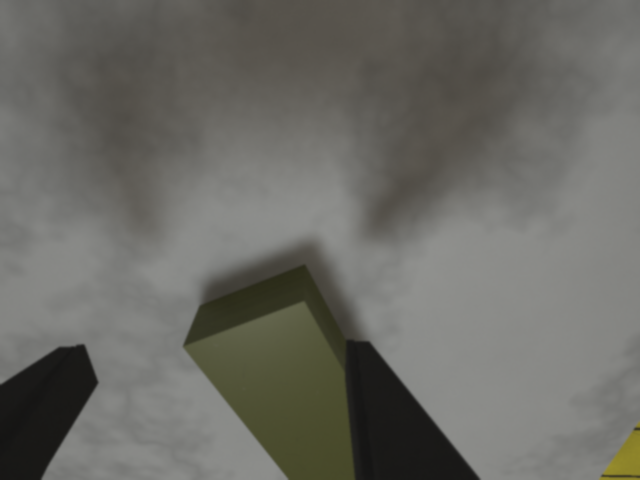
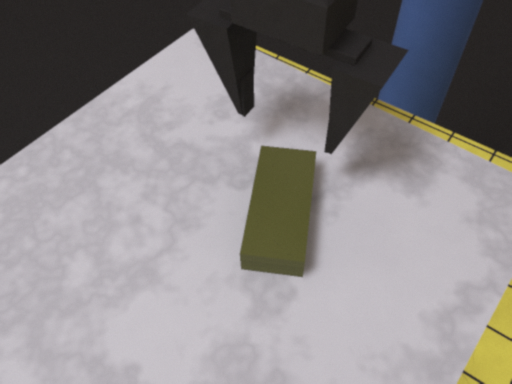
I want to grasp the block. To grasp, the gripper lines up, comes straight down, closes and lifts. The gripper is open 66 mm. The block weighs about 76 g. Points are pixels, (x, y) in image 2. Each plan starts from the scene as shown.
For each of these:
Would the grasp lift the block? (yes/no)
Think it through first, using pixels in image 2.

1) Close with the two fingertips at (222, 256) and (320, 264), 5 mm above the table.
Way in: clear.
The fingers overlap it by 16 mm from their tips.
Width at the pads: 42 mm
Once gripped, the pads press on it head-on.
Weight: about 76 g
Center of mass: (280, 207), 42 mm horizontally from the middle of where it's gripped
The pads can hold that.
Answer: yes

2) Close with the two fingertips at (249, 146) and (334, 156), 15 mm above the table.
Way in: clear.
The fingers overlap it by 6 mm from their tips.
Width at the pads: 41 mm
Once gripped, the pads press on it head-on.
Weight: about 76 g
Center of mass: (280, 207), 46 mm horizontally from the middle of where it's gripped
The pads can hold that.
Answer: yes

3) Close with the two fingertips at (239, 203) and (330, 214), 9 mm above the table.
Way in: clear.
The fingers overlap it by 13 mm from their tips.
Width at the pads: 41 mm
Once gripped, the pads press on it head-on.
Weight: about 76 g
Center of mass: (280, 207), 0 mm horizontally from the middle of where it's gripped
The pads can hold that.
Answer: yes

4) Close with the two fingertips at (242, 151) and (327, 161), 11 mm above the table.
Way in: clear.
The fingers overlap it by 11 mm from their tips.
Width at the pads: 42 mm
Once gripped, the pads press on it head-on.
Weight: about 76 g
Center of mass: (280, 207), 46 mm horizontally from the middle of where it's gripped
The pads can hold that.
Answer: yes

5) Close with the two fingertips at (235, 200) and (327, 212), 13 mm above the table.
Way in: clear.
The fingers overlap it by 8 mm from their tips.
Width at the pads: 41 mm
Once gripped, the pads press on it head-on.
Weight: about 76 g
Center of mass: (280, 207), 1 mm horizontally from the middle of where it's gripped
The pads can hold that.
Answer: yes

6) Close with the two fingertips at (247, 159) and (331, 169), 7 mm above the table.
Way in: clear.
The fingers overlap it by 14 mm from their tips.
Width at the pads: 41 mm
Once gripped, the pads press on it head-on.
Weight: about 76 g
Center of mass: (280, 207), 44 mm horizontally from the middle of where it's gripped
The pads can hold that.
Answer: yes
